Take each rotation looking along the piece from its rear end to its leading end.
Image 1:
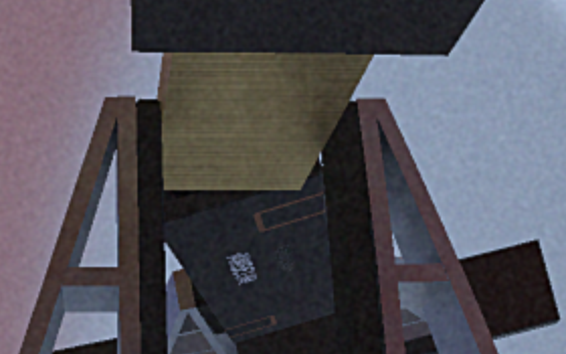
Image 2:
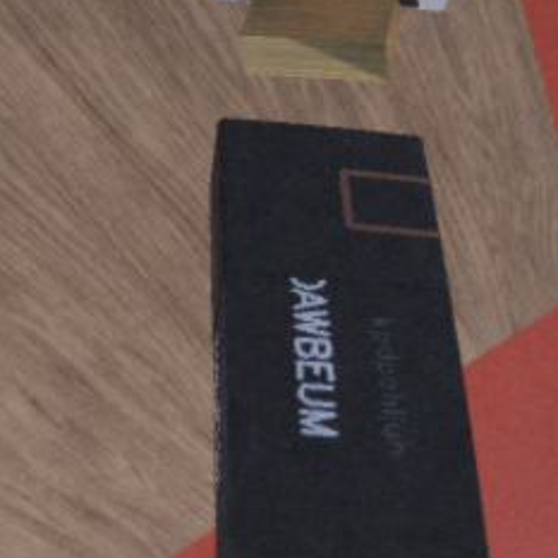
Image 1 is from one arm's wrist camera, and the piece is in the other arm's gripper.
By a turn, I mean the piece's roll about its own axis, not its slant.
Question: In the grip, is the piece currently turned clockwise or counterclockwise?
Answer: clockwise
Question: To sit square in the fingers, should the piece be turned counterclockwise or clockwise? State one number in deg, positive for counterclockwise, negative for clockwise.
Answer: 4
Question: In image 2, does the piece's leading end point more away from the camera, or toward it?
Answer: away
